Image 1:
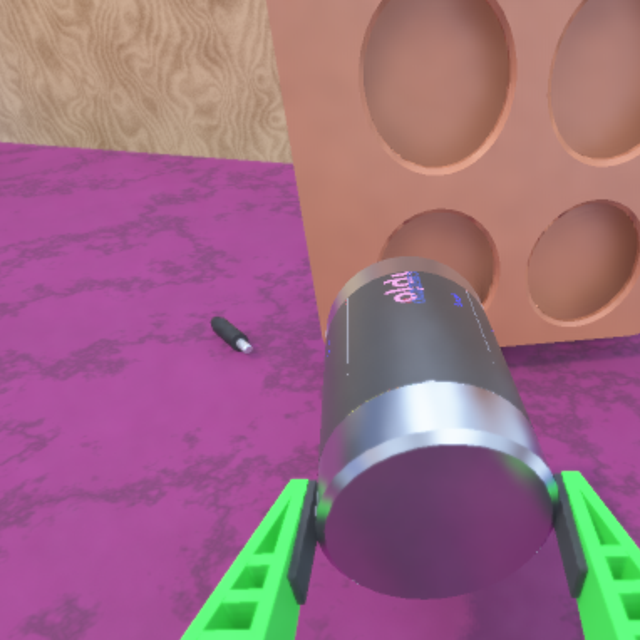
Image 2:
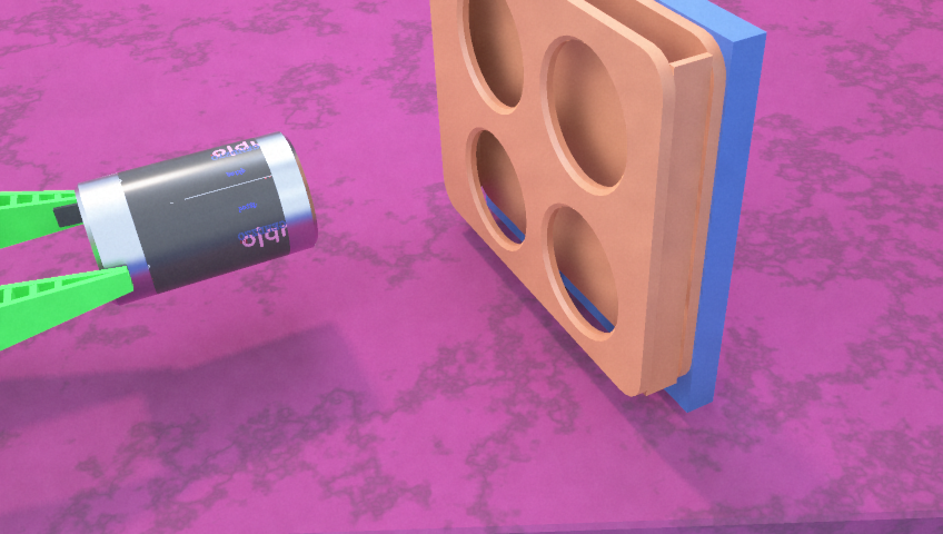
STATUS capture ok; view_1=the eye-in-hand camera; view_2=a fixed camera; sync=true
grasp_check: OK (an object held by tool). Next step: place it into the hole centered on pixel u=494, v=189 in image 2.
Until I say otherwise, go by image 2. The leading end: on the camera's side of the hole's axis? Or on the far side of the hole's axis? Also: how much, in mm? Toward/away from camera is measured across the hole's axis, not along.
far side, 11.6 mm
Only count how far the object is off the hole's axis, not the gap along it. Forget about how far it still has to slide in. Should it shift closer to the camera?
Yes
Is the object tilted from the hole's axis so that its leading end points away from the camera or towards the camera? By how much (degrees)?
towards, 2°
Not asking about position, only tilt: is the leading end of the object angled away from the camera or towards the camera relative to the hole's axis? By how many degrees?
towards, 2°
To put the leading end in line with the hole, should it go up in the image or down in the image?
down
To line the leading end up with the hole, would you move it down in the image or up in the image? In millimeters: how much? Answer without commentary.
down, 27.3 mm
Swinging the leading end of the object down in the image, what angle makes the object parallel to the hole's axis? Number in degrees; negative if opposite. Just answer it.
-1
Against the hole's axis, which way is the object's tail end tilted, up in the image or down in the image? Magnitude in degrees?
up, 1°
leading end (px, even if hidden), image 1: (407, 336)
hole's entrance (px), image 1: (438, 278)
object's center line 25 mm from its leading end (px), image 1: (413, 375)
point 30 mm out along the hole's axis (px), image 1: (449, 305)
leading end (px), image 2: (299, 188)
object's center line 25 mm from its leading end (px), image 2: (245, 204)
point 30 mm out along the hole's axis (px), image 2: (437, 208)
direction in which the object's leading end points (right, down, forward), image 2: [0.90, -0.30, 0.31]
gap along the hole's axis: 86.1 mm
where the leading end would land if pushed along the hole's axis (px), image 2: (468, 137)
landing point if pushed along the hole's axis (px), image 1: (384, 247)
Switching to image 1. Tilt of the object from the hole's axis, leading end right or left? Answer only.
right
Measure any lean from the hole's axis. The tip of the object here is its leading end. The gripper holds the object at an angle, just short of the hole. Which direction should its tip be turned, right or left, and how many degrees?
Left, 2 degrees
